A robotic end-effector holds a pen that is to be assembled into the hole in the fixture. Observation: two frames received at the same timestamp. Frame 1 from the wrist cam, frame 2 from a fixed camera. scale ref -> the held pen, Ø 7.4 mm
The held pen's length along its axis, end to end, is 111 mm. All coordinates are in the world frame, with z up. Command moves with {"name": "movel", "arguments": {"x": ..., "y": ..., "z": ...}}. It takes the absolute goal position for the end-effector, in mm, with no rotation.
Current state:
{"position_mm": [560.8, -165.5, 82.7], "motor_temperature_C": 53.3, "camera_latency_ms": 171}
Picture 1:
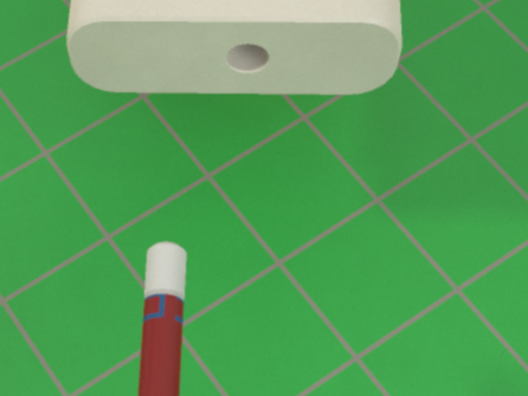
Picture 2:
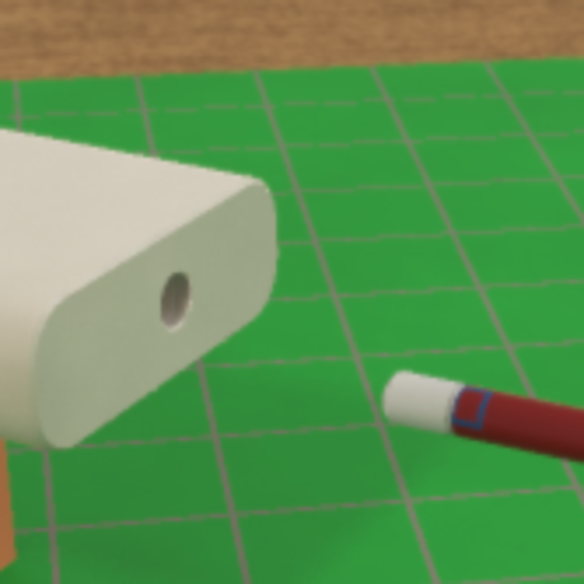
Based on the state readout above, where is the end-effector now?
[560.8, -165.5, 82.7]
